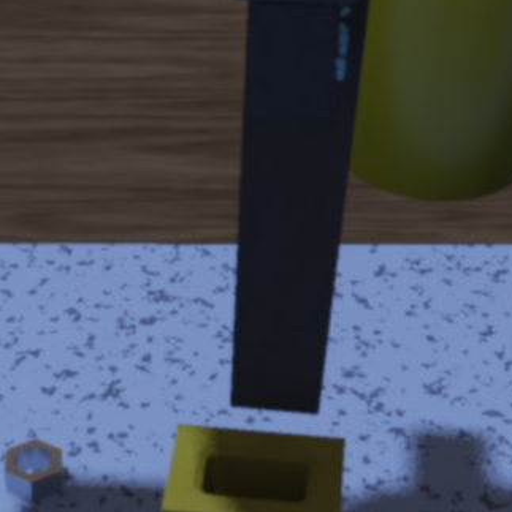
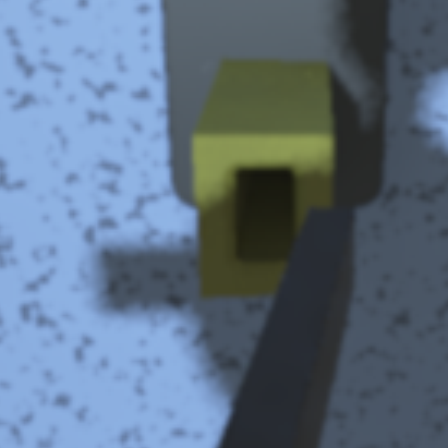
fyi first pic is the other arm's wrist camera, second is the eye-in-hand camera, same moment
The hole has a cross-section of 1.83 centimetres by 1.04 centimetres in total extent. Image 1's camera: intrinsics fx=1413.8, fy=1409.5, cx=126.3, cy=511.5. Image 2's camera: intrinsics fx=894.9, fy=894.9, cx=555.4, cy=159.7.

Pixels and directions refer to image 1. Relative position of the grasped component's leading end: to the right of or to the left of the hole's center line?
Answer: right
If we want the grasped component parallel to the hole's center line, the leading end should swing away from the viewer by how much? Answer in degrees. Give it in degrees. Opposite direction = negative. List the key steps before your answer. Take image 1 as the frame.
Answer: Leading end at [275, 398]
50 mm back along its center line: [294, 174]
If it were straight, that would be at [294, 146]
The difference has a component of 25.6 px toward the viewer
At about 3.53 px/mm, that's 25.6 / 3.53 = 7.3 mm
Its tail end leans asin(7.3 / 50) = 8° that way, so its leading end points away from the viewer
Answer: -8
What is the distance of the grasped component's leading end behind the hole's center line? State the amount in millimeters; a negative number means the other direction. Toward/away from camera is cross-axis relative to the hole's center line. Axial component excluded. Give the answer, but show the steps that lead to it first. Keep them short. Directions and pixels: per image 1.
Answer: Image 1: leading end at [275, 398], hole at [255, 472]
Image 2: leading end at [332, 247], hole at [265, 218]
Let g be the gap along the axis, d the offset away from image 1's camera, and s the offset to the right in image 1
s ≈ 2.6 mm
In image 1 it looks 13.3 mm out along the axis: 0.73 g + 0.69 d = 13.3
In image 2 it looks 11.3 mm across the axis (right is positive): 0.99 d + 0.15 s = 11.3
Solving: g = 7.8 mm, d = 11.0 mm
Answer: +11.0
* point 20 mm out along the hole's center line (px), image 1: [261, 384]
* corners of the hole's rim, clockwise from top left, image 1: [206, 448], [310, 457], [306, 498], [200, 488]
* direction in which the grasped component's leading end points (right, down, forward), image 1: [0.03, 0.60, 0.80]
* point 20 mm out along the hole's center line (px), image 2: [259, 270]
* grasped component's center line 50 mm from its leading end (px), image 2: [277, 433]
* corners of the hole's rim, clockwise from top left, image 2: [232, 168], [296, 168], [296, 265], [234, 267]
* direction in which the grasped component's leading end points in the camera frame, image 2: [-0.10, -0.35, 0.93]
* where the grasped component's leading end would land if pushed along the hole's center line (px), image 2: [331, 228]
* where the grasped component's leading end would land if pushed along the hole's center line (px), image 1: [273, 431]
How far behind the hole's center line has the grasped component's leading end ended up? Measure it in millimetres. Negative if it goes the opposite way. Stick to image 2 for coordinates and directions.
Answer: +1.8
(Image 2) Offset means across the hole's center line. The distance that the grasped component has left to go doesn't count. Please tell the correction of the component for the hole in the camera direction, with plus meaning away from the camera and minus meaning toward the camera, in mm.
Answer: -1.8 mm
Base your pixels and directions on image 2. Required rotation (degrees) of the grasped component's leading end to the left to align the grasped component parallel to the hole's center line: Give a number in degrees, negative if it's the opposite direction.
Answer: +8
